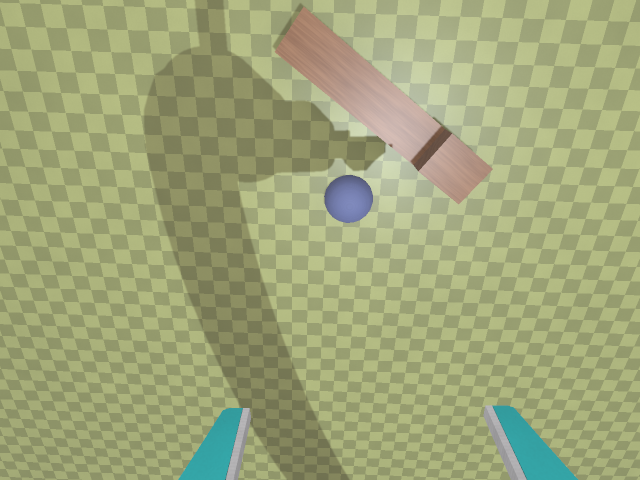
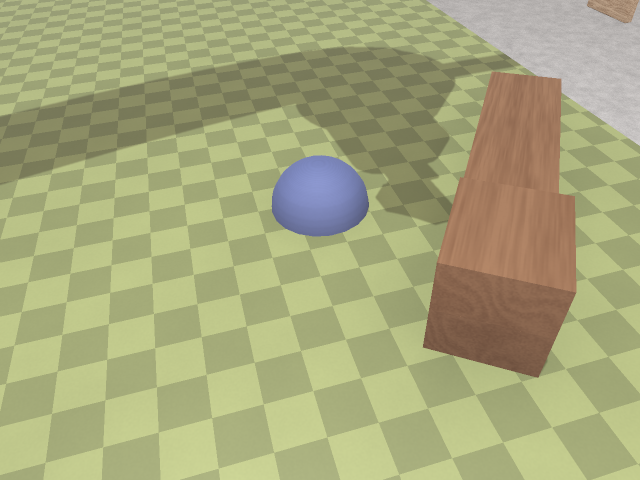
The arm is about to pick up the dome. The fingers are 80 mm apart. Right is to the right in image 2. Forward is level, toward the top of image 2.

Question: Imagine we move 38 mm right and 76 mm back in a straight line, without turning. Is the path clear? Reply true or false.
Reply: true
